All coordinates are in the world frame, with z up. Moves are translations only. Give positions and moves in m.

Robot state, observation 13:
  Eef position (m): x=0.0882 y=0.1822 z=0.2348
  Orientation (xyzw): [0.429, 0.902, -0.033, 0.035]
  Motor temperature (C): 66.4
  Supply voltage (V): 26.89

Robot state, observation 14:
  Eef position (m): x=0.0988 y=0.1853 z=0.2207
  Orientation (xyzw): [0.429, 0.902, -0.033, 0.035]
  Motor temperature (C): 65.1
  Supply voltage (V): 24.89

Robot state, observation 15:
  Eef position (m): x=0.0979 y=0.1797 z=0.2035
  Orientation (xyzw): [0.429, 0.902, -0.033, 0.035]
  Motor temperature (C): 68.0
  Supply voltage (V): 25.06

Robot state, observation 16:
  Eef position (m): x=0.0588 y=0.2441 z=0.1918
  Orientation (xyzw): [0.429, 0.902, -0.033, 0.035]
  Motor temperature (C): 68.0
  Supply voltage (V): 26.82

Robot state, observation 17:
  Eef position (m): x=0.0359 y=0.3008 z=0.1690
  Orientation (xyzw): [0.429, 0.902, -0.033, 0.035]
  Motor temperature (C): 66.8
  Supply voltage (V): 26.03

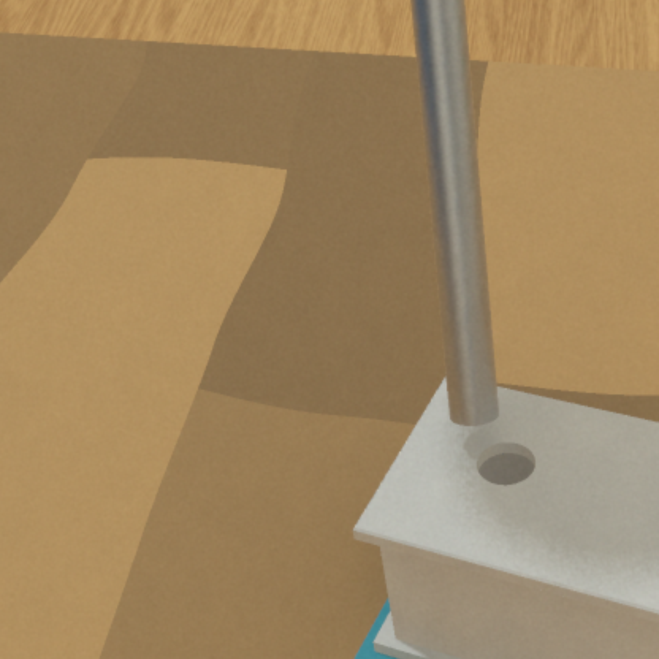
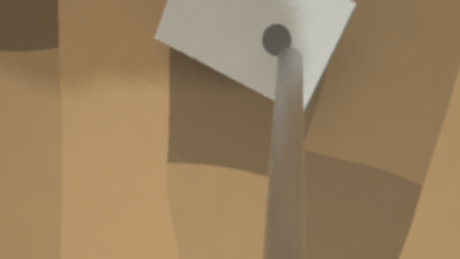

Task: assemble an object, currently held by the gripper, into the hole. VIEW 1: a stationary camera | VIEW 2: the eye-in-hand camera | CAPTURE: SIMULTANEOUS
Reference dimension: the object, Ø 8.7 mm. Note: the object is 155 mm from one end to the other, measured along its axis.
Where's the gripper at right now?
x=0.0359 y=0.3008 z=0.1690
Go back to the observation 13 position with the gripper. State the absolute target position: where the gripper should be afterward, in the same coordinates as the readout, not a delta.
x=0.0882 y=0.1822 z=0.2348
